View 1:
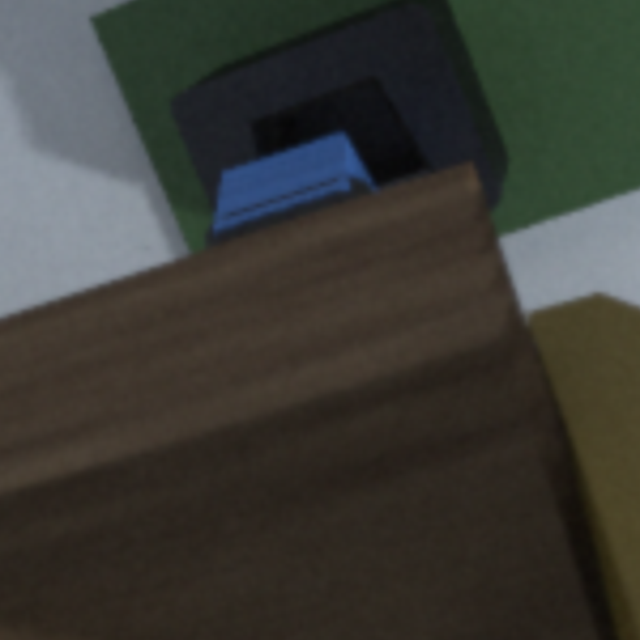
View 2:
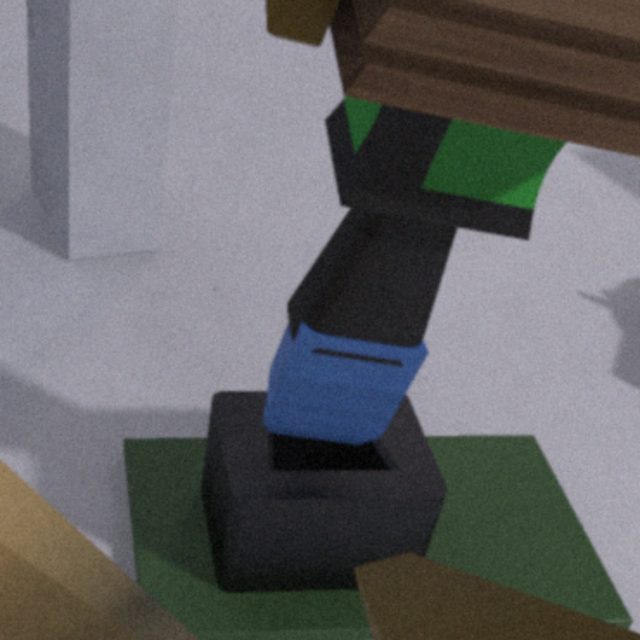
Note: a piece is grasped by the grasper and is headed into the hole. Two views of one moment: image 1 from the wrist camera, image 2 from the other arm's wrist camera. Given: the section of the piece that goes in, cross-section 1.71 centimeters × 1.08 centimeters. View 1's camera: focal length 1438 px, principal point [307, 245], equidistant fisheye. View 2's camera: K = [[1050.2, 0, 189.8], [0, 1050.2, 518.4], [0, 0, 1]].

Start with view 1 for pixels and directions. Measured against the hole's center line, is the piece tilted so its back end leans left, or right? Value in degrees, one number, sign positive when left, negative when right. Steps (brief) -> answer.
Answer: Leading end at [299, 186]
50 mm back along its center line: [299, 410]
If it were straight, that would be at [176, 344]
The difference has a component of 119.2 px right
At about 12.95 px/mm, that's 119.2 / 12.95 = 9.2 mm
Its back end leans asin(9.2 / 50) = 11° that way, so its leading end points left
=> -11

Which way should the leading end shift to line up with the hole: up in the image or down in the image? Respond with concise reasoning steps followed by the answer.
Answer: Leading end at [299, 186], hole at [333, 151]
Gap along the axis ≈ 6.0 mm
Pushed straight in, it lands at [309, 174]
Its miss has a component of 23.4 px down in the image
Scale that way ≈ 8.69 px/mm
Offset = 23.4 / 8.69 = 2.7 mm
=> up

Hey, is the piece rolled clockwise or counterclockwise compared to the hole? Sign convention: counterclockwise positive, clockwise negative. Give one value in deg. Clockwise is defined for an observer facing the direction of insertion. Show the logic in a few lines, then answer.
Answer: Across its leading end, its midline runs from [243, 205] to [356, 167]
Matched to the hole, that would run from [244, 208] to [355, 164]
So it's rolled about 3° clockwise
=> -3

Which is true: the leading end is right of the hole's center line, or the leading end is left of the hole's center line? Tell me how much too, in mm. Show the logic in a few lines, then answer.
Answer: Leading end at [299, 186], hole at [333, 151]
Gap along the axis ≈ 6.0 mm
Pushed straight in, it lands at [309, 174]
Its miss has a component of 23.8 px left
Scale that way ≈ 8.86 px/mm
Offset = 23.8 / 8.86 = 2.7 mm
=> left, 2.7 mm

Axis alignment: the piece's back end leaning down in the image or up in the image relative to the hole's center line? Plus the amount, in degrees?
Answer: down, 6 degrees

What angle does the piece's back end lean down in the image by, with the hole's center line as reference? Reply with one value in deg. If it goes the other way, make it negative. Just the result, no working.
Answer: 6
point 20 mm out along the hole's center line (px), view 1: [300, 195]
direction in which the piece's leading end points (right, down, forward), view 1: [0.00, -0.38, 0.93]
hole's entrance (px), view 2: [325, 441]
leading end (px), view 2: [311, 416]
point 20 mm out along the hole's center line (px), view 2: [350, 328]
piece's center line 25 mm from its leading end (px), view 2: [374, 283]
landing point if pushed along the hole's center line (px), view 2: [304, 448]
